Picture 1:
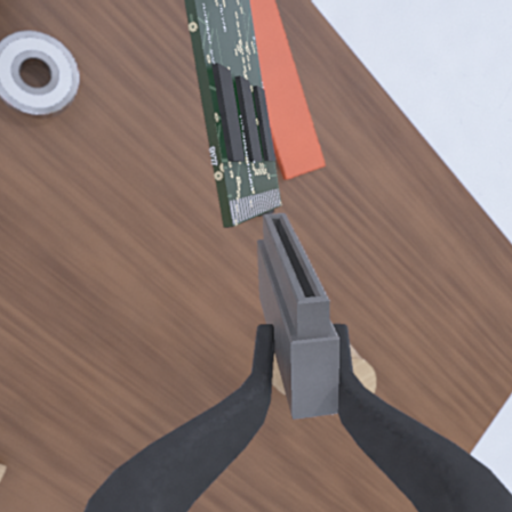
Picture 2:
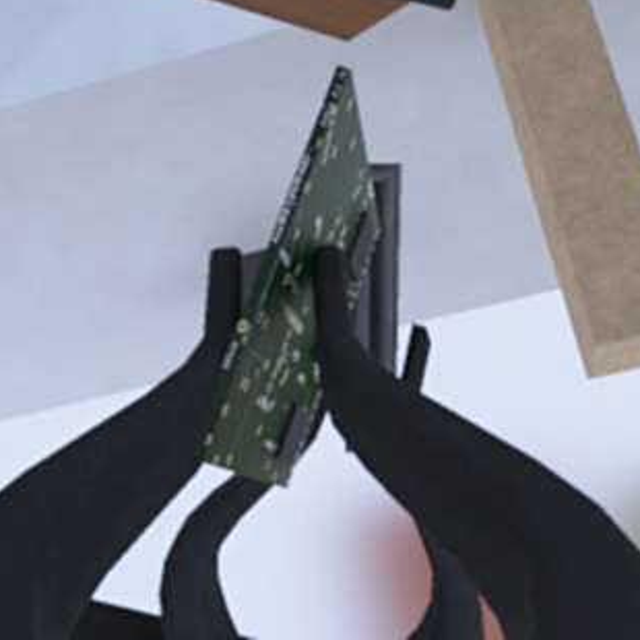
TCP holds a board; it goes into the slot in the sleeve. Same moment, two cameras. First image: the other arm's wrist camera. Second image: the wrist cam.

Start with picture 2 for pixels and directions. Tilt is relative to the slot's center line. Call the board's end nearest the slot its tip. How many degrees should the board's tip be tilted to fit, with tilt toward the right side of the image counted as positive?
-5°
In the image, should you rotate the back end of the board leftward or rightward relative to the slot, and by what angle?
Rightward, 5°
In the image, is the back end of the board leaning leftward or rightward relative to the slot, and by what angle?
Leftward, 5°
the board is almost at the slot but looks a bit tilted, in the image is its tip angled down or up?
its tip is angled down.
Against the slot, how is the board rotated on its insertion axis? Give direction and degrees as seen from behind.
Clockwise 18°
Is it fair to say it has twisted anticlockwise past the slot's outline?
No
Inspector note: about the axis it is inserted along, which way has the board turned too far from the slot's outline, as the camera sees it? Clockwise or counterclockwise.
clockwise
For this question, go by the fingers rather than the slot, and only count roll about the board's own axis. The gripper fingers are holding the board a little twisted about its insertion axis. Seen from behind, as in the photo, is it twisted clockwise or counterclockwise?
Clockwise
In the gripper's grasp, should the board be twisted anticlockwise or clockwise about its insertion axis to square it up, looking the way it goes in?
Anticlockwise
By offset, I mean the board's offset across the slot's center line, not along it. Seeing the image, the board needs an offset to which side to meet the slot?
The right
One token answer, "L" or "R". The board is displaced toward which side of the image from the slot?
L
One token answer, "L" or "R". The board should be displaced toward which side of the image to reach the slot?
R
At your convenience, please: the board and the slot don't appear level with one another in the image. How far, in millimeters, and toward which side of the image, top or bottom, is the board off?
Toward the bottom, 5.6 mm
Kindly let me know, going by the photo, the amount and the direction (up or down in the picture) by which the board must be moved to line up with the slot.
Up, 5.6 mm
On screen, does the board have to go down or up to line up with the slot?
Up
